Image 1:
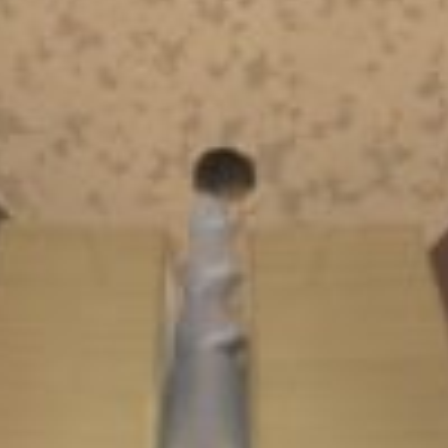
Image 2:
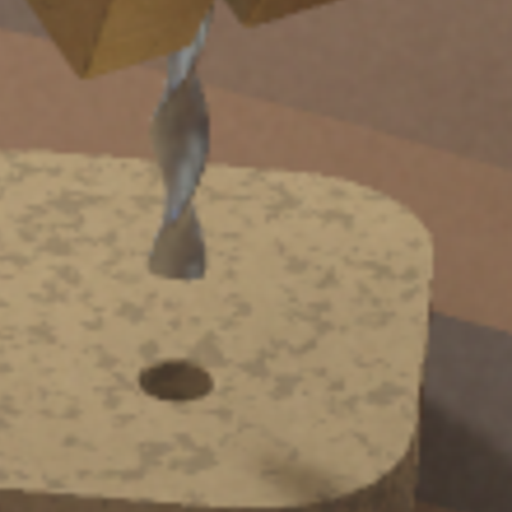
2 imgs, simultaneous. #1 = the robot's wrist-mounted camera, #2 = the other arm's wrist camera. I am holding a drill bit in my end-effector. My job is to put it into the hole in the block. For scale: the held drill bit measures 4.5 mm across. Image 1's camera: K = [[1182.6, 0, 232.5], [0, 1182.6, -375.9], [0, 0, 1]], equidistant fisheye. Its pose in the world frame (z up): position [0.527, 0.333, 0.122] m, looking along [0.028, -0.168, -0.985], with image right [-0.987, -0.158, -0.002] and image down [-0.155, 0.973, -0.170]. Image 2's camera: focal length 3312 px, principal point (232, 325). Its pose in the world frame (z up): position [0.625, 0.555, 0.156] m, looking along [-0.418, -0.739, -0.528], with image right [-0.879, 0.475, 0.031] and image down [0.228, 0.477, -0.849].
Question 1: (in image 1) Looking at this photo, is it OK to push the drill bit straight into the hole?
Yes. It's lined up and straight, so push it straight in.
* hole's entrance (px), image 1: (224, 179)
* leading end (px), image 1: (217, 214)
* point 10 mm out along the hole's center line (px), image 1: (222, 213)
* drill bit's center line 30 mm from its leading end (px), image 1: (209, 372)
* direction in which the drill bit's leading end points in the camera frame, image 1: [0.00, 0.17, 0.99]
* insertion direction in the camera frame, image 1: [0.00, 0.17, 0.99]
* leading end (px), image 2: (176, 273)
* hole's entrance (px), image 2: (177, 380)
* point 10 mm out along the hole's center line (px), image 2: (180, 269)
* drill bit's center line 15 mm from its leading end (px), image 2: (180, 98)
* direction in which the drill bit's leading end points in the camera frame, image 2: [-0.03, 0.85, 0.53]
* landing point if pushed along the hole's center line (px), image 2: (173, 382)
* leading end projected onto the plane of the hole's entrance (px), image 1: (218, 180)
